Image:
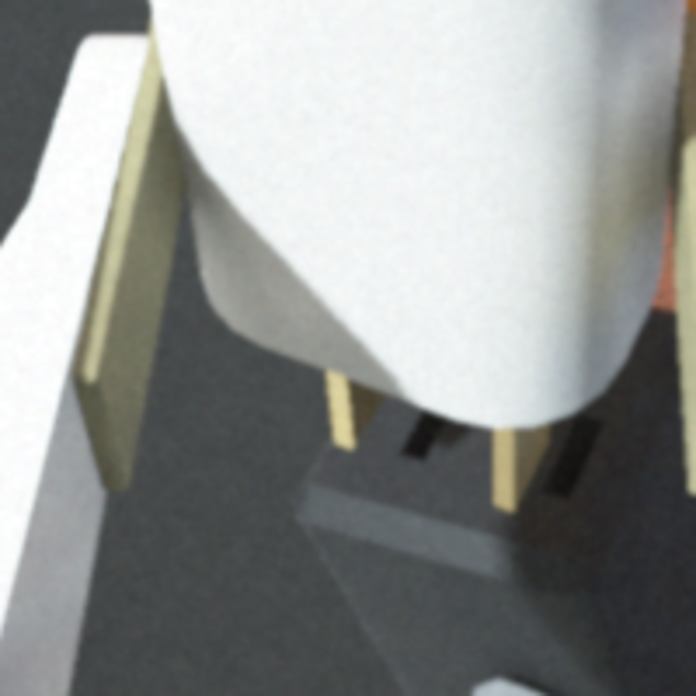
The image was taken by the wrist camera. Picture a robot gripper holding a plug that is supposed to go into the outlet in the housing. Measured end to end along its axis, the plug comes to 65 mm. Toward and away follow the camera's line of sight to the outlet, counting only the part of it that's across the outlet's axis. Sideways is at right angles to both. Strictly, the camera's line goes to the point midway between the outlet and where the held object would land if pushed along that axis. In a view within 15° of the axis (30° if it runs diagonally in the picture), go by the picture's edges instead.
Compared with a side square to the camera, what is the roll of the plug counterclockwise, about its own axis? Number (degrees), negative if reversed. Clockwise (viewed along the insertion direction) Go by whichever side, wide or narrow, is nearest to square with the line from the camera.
-28

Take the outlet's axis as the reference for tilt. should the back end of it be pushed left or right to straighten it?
left

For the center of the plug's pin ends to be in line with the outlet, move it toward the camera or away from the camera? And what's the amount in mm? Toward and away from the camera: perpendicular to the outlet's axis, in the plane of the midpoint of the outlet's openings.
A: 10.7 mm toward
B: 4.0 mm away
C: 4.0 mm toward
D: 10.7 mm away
B

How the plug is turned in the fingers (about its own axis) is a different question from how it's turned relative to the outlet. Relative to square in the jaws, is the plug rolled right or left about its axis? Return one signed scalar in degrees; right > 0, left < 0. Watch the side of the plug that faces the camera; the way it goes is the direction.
-23

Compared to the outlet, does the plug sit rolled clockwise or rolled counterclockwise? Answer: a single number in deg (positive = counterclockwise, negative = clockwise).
+1

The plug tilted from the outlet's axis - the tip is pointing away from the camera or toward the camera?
Away

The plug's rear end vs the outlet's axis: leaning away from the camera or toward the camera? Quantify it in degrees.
Toward, 7 degrees
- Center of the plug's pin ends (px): [442, 445]
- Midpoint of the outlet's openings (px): [501, 437]
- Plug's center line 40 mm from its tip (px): [423, 54]
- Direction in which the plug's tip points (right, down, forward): [-0.01, 0.74, 0.68]
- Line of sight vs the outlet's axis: 38 degrees
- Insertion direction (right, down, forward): [0.25, 0.73, 0.64]

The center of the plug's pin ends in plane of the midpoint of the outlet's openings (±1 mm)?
No
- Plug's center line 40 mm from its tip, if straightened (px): [249, 57]
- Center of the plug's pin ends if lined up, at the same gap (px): [475, 380]
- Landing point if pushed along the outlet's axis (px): [470, 501]
